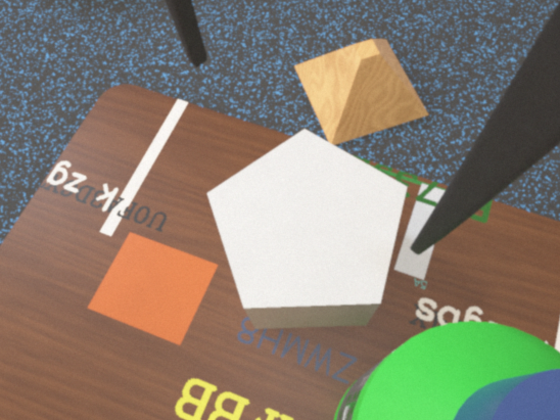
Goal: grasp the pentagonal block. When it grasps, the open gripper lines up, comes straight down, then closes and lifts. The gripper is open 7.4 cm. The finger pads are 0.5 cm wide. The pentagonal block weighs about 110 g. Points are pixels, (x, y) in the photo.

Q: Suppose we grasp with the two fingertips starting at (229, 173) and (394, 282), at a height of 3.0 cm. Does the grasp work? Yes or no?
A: Yes
